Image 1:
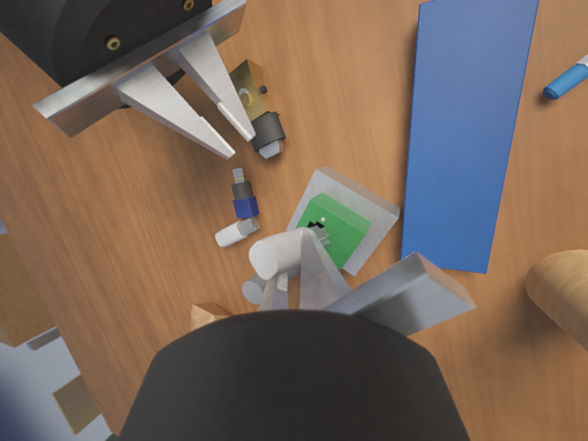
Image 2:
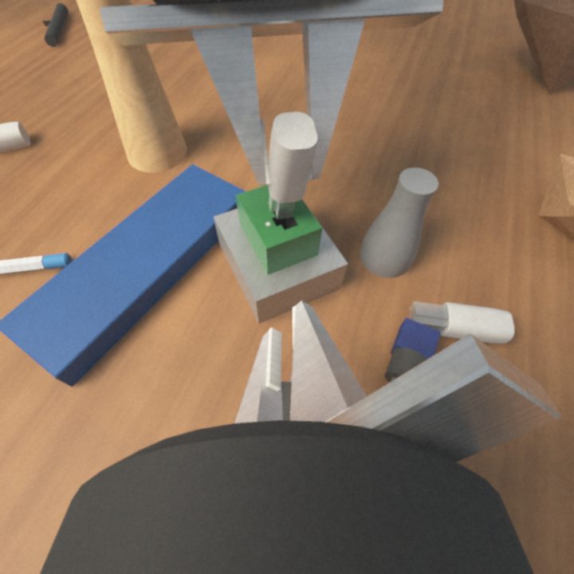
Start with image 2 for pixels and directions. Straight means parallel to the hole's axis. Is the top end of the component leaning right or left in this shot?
Right.
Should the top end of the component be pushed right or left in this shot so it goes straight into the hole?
Left.
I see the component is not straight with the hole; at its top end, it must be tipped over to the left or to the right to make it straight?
It must be tipped to the left.
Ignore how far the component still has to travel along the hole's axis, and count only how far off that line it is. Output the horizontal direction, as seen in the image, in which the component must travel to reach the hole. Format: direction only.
right
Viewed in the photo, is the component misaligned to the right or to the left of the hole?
Left
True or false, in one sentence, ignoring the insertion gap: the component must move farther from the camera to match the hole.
False, it must not move farther from the camera.
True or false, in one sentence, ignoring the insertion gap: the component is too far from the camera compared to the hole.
True, it is too far from the camera.
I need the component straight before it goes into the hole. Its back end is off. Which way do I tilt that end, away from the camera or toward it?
Away from the camera.
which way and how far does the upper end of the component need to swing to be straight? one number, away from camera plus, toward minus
+12°
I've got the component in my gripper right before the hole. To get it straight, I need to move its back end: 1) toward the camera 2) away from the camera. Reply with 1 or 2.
2
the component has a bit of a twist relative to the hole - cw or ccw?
cw
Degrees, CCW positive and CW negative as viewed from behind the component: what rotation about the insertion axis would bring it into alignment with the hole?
14°
